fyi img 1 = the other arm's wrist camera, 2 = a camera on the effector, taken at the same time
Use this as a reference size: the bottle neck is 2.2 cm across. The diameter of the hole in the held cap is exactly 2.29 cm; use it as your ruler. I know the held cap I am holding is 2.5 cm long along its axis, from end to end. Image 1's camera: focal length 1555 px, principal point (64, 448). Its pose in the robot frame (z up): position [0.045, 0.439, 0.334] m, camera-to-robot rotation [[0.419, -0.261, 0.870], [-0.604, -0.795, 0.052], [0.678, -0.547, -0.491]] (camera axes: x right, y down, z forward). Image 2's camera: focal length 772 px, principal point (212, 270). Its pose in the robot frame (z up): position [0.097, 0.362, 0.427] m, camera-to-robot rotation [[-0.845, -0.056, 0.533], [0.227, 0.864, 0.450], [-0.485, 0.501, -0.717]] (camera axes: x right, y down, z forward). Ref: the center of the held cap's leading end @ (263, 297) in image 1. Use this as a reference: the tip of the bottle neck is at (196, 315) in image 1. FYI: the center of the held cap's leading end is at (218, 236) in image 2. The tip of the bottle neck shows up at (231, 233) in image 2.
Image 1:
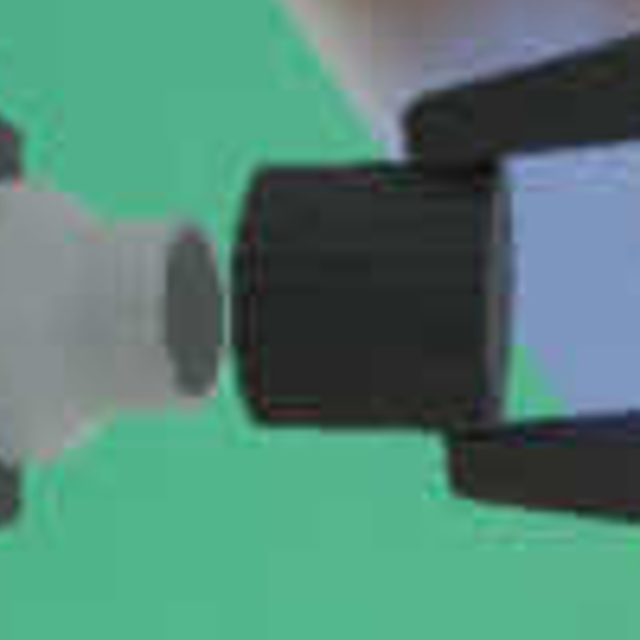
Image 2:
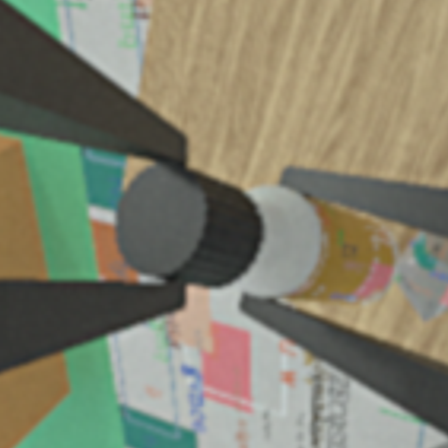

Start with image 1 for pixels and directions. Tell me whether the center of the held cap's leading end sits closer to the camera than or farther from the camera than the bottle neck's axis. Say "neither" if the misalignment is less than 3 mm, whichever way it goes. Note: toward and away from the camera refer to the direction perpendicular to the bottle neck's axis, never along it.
neither

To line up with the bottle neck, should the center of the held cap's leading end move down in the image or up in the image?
down

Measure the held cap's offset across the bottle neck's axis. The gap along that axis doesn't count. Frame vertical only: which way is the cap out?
Toward the top
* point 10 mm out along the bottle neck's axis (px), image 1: (282, 312)
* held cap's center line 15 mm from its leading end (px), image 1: (401, 297)
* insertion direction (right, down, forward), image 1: [-0.90, 0.00, 0.43]
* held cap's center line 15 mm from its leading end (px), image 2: (183, 226)
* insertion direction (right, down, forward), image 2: [0.53, 0.08, 0.85]
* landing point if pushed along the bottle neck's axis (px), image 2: (233, 239)
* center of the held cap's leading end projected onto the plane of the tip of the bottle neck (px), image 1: (192, 300)

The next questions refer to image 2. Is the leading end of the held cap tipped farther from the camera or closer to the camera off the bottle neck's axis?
closer

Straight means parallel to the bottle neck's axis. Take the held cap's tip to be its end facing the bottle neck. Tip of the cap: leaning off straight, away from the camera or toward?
Toward
